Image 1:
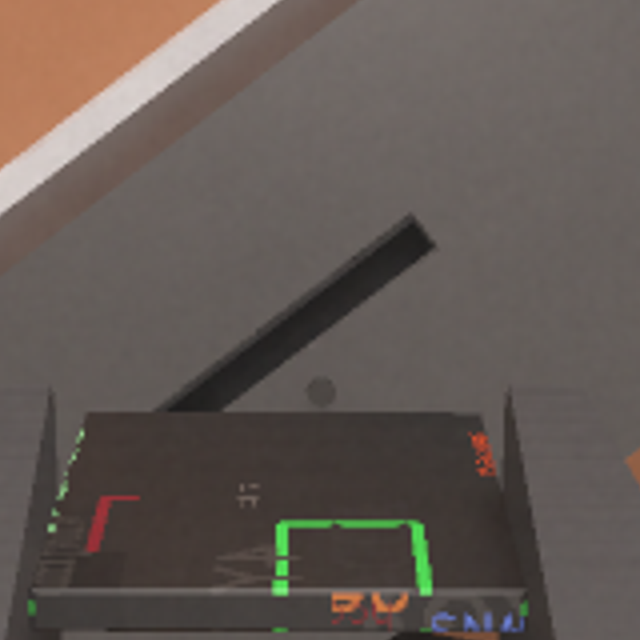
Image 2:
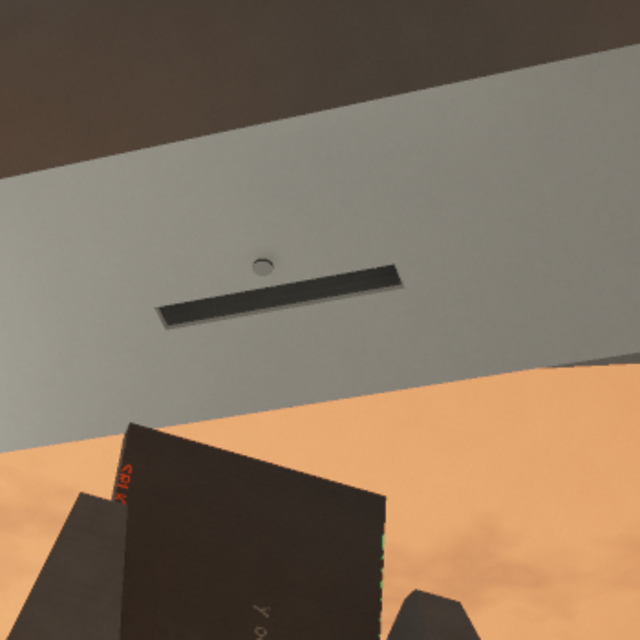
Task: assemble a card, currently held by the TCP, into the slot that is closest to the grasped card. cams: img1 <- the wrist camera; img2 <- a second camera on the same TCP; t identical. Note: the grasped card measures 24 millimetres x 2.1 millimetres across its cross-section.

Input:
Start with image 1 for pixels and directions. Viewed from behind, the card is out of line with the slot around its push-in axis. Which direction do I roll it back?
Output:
Counterclockwise
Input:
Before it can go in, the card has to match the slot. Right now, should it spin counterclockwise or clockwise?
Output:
counterclockwise
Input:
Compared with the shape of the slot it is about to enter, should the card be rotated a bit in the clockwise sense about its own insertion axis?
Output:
No
